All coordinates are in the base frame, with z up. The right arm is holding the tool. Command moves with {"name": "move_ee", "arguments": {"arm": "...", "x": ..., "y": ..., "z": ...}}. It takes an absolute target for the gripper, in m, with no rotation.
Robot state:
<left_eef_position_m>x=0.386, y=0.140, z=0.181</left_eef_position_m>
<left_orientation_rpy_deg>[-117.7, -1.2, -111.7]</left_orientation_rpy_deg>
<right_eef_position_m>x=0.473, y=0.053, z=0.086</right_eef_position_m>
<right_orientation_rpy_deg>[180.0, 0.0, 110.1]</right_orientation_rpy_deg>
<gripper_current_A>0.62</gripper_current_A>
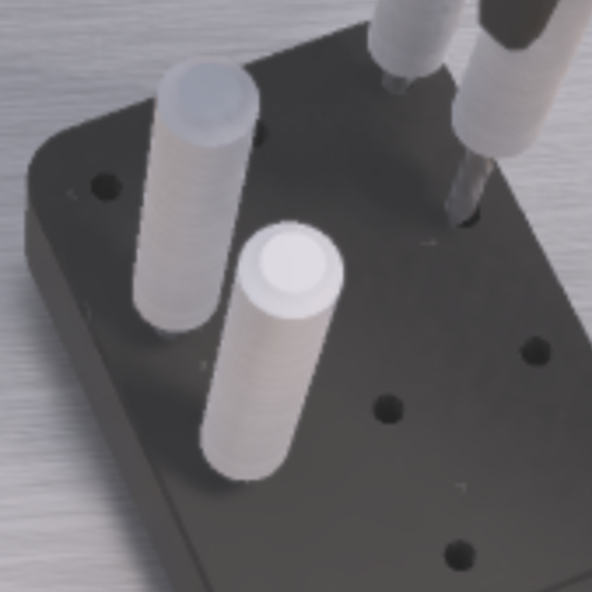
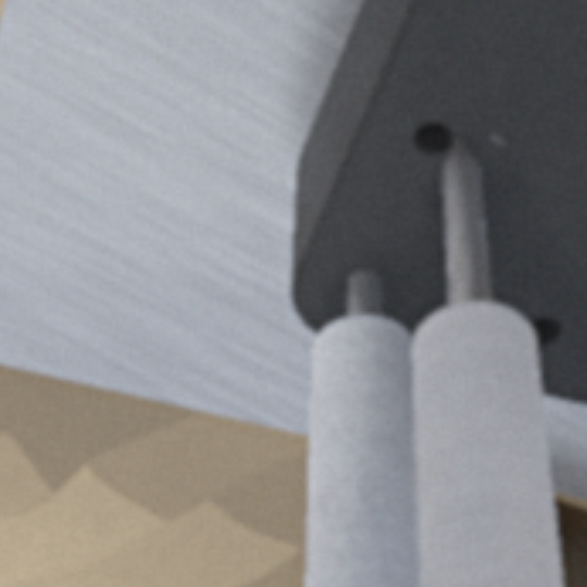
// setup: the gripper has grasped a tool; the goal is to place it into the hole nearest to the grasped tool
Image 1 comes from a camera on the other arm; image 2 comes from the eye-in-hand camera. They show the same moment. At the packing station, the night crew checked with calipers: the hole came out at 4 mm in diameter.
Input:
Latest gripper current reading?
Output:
0.62 A

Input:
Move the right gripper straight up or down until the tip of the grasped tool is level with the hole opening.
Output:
{"name": "move_ee", "arguments": {"arm": "right", "x": 0.473, "y": 0.053, "z": 0.086}}

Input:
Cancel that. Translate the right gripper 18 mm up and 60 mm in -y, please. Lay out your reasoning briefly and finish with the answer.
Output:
Now at x=0.473, y=0.053, z=0.086
Move by x=0.000, y=-0.060, z=0.018
x: 0.473 + 0.000 = 0.473
y: 0.053 - 0.060 = -0.007
z: 0.086 + 0.018 = 0.104
So: {"name": "move_ee", "arguments": {"arm": "right", "x": 0.473, "y": -0.007, "z": 0.104}}
